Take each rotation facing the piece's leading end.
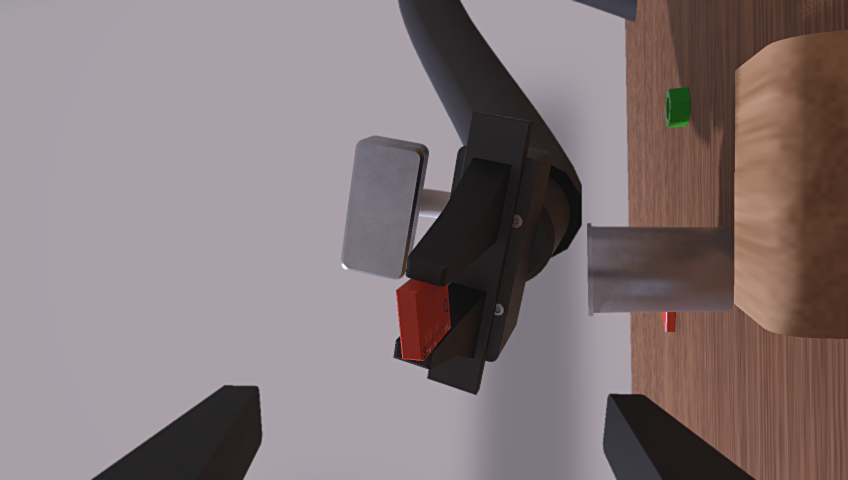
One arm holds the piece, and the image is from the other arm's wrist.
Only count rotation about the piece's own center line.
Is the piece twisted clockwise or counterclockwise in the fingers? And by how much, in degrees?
counterclockwise, 14 degrees
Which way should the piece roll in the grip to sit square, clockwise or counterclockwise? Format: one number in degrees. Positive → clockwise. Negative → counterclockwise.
+14
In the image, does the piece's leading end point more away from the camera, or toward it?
toward
